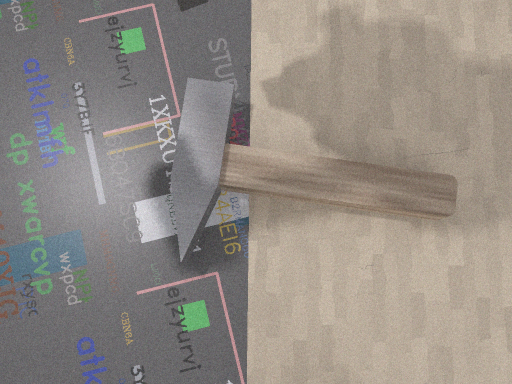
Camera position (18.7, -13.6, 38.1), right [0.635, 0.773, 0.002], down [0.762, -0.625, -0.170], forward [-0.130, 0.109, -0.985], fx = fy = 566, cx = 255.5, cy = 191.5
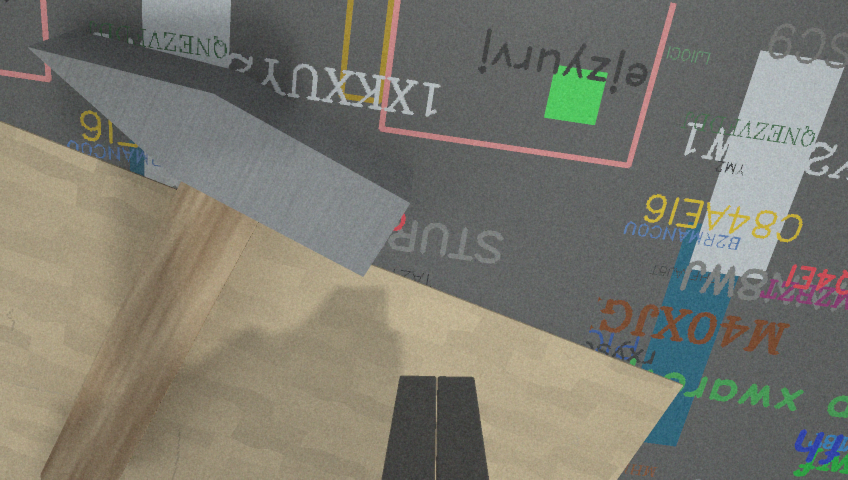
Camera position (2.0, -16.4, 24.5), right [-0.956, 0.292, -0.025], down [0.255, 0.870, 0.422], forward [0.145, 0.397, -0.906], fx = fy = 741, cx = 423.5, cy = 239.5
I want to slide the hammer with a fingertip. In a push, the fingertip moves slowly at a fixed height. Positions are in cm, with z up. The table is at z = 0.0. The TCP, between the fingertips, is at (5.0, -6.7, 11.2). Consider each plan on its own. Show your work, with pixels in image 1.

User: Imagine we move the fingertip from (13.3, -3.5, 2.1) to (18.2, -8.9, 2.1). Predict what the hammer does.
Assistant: Center of mass: (212, 159)
Path: (321, 127) to (307, 235)
Looking along the push, its line passes 6.9 cm left of the center of mass.
Pushing on the left turns it clockwise.
Answer: It slides, and turns clockwise by about 40° (seen from above).

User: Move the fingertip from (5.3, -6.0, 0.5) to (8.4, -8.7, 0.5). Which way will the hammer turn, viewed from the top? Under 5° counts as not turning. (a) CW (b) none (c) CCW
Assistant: Center of mass: (212, 159)
Path: (218, 69) to (215, 126)
The line of the push goes through the center of mass.
That leaves almost no lever to turn it.
Answer: b
